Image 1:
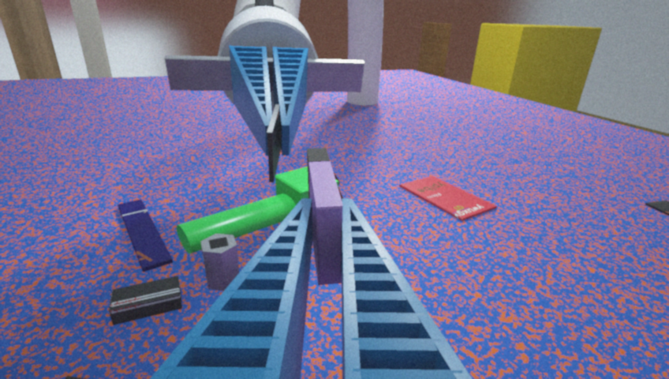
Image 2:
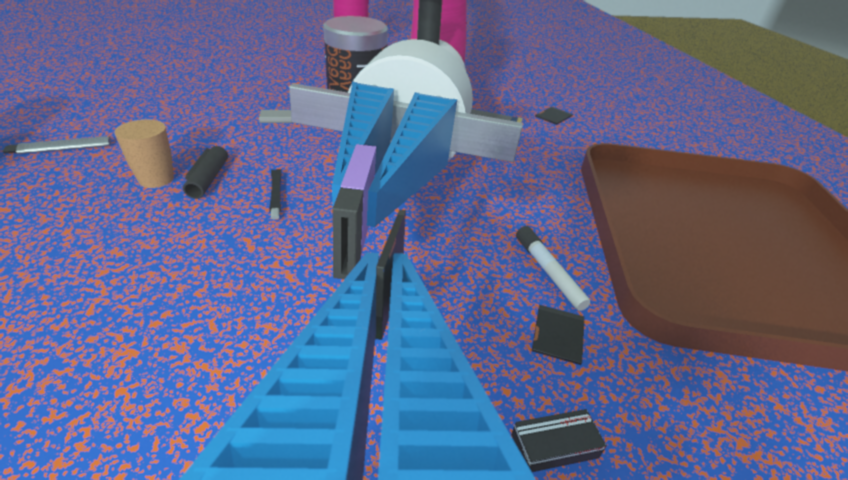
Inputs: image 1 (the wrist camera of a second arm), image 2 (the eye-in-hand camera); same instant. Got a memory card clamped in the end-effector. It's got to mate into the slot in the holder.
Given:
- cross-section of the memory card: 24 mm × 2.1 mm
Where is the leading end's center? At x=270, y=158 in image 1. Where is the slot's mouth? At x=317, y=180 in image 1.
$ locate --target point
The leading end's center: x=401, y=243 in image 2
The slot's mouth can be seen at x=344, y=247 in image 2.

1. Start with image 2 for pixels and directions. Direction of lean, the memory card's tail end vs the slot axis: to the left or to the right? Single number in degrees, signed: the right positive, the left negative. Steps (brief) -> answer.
Leading end at x=401, y=243
30 mm back along its center line: x=380, y=300
If it were straight, that would be at x=391, y=310
The difference has a component of 12.9 px to the left
At about 3.78 px/mm, that's 12.9 / 3.78 = 3.4 mm
Its tail end leans asin(3.4 / 30) = 7° that way, so its leading end points to the right
=> -7
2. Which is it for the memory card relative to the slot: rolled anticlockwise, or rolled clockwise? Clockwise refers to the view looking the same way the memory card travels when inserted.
Anticlockwise
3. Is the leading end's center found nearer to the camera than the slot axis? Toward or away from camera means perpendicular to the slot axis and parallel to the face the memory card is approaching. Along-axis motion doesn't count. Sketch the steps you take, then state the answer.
Image 2: leading end at x=401, y=243, slot at x=344, y=247
Image 1: leading end at x=270, y=158, slot at x=317, y=180
Let g be the gap along the axis, d the offset away from image 2's camera, and s the offset to the right in image 2
s ≈ 17.7 mm
In image 2 it looks -6.2 mm out along the axis: 0.63 g + 0.77 d - 0.07 s = -6.2
In image 1 it looks 12.7 mm out along the axis: 0.45 g - 0.89 d + 0.02 s = 12.7
Solving: g = 5.6 mm, d = -11.0 mm
=> Yes
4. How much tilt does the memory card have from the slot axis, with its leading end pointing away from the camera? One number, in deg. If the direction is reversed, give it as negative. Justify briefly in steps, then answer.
If it were straight, the memory card would be seen about 37° from end-on
It's seen about 32° from end-on
Its tail end leans 37 - 32 = 5° nearer to the camera, so its leading end points further from the camera
=> 5
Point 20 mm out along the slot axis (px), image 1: x=313, y=162
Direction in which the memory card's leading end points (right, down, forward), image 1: [0.02, 0.54, -0.84]
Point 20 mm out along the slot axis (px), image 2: x=332, y=287
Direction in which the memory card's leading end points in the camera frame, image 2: [0.14, -0.50, 0.85]
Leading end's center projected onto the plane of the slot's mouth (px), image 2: x=402, y=232
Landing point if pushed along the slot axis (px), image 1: x=270, y=164
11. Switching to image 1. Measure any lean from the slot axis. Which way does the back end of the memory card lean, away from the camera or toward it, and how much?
Toward the camera, 5 degrees.
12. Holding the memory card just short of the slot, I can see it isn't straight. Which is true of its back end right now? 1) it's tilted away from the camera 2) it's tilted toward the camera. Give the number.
2
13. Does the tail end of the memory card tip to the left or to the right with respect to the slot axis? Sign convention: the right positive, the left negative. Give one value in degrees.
6
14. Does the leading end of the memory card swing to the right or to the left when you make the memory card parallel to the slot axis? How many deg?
Right, 6 deg
